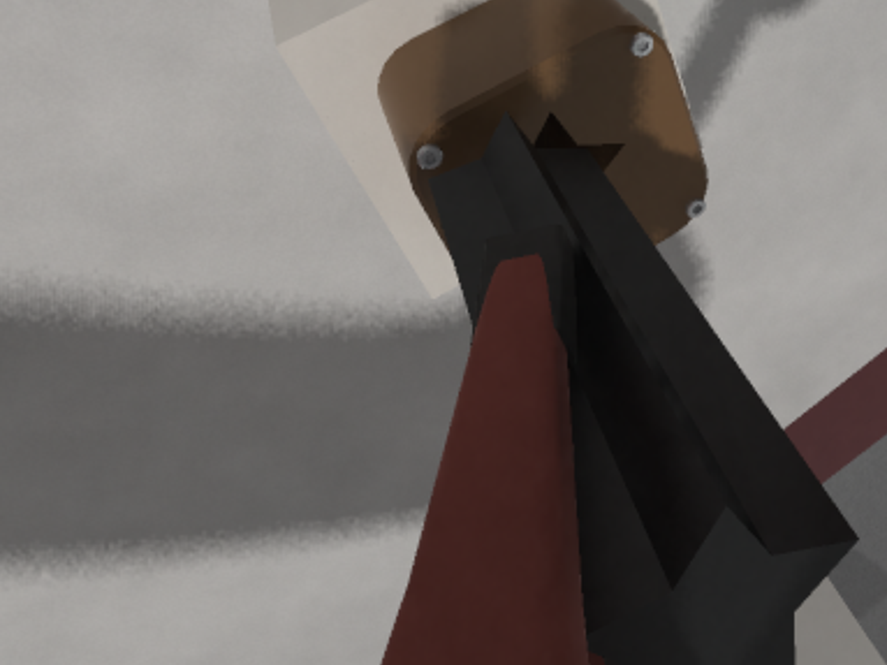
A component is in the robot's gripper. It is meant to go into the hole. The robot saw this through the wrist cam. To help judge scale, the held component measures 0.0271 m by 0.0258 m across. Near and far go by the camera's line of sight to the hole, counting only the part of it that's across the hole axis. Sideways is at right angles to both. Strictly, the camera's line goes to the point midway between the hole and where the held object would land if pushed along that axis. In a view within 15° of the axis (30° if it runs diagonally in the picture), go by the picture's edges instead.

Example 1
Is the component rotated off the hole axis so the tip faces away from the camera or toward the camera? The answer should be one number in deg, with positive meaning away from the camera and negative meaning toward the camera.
+4.7
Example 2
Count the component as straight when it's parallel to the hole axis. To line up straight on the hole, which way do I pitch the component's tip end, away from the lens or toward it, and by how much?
Toward the lens, 4.7°
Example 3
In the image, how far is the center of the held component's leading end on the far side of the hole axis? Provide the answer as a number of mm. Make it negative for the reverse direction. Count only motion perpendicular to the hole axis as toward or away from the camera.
-13.1
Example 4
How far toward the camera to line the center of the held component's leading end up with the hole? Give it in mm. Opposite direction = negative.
-13.1
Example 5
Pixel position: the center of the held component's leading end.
[511, 186]
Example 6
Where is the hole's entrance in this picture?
[553, 182]
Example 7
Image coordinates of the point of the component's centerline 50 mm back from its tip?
[620, 415]
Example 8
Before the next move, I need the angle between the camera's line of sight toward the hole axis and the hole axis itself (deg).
40.3°
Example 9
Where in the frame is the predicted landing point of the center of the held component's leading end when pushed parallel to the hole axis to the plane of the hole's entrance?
[492, 154]
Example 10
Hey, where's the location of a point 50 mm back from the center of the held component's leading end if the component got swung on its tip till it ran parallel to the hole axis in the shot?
[647, 426]
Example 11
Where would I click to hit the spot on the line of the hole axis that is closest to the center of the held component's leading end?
[574, 214]
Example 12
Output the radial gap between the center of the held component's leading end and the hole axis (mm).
14.7 mm
